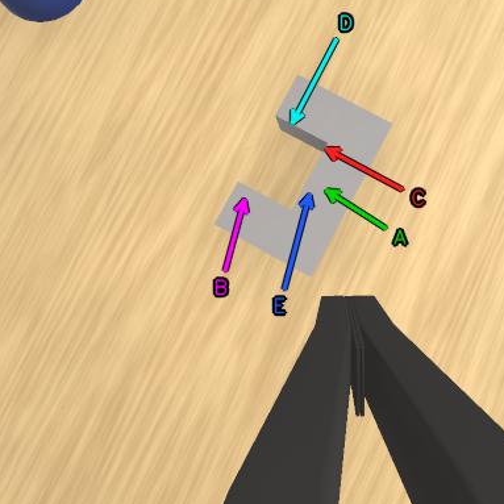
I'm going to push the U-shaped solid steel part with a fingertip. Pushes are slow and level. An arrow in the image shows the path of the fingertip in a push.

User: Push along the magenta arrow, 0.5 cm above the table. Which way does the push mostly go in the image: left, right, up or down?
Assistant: up

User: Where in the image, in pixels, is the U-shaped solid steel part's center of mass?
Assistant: [311, 180]

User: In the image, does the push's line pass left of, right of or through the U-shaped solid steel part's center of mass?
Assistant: Left of it

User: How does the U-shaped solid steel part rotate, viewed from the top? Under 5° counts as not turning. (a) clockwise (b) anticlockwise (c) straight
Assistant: a
